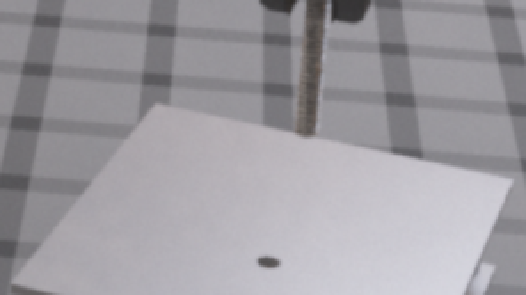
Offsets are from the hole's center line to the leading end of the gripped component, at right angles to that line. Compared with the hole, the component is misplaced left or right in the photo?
Right
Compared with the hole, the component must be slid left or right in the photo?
Left
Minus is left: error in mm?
4.2 mm
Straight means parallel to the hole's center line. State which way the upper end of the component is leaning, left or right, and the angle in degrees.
Left, 3 degrees
